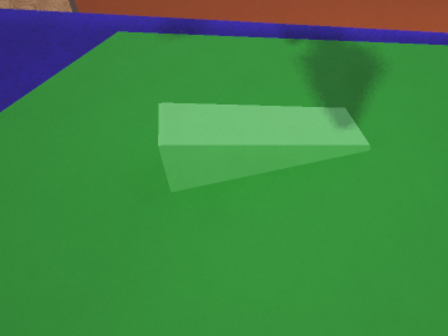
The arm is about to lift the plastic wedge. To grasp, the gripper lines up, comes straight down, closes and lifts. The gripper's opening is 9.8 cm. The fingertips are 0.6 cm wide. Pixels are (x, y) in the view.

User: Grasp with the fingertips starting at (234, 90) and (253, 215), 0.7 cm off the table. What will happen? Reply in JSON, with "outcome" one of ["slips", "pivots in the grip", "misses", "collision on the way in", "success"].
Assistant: {"outcome": "success"}
